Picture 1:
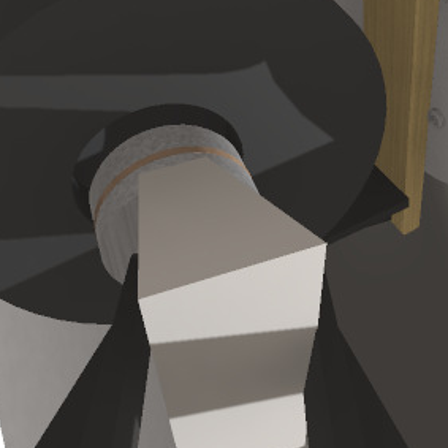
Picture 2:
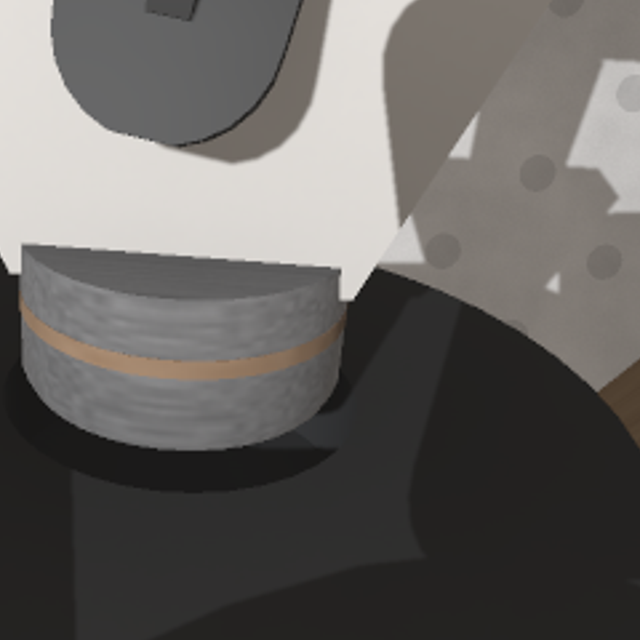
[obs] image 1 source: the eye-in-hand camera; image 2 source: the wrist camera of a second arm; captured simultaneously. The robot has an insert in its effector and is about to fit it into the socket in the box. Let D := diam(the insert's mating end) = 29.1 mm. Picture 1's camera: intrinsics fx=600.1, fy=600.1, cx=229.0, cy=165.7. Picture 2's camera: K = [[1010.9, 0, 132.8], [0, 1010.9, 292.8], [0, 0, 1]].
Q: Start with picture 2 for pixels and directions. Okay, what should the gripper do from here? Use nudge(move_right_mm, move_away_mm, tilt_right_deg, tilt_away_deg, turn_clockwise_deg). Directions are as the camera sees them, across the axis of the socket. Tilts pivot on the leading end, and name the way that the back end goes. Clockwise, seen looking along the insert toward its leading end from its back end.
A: nudge(0.1, 0.5, 0, 0, 0)
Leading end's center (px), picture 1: (166, 183)
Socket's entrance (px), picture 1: (161, 175)
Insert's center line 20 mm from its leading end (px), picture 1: (196, 265)
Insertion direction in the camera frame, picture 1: [-0.32, -0.64, 0.70]
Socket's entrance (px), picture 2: (179, 387)
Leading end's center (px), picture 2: (179, 367)
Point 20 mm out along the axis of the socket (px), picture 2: (188, 186)
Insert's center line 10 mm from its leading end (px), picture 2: (183, 268)
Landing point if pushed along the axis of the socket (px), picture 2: (178, 390)
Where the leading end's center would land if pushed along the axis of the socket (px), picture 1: (163, 175)
